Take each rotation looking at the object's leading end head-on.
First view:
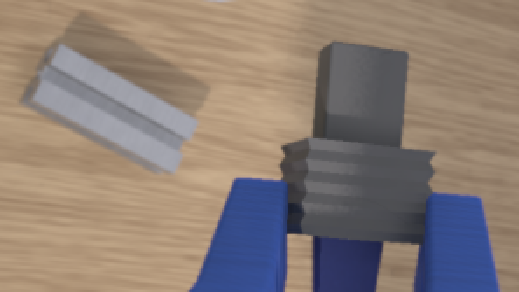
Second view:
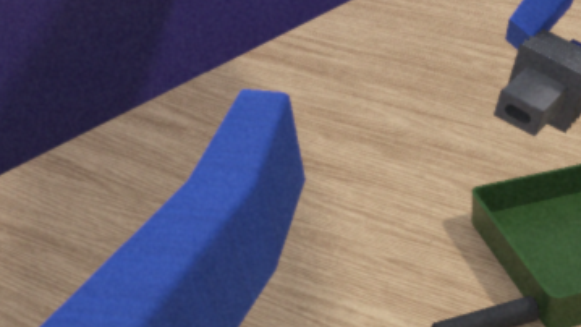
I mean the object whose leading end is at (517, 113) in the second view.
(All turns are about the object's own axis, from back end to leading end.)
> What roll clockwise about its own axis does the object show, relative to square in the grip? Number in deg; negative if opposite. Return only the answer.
-16
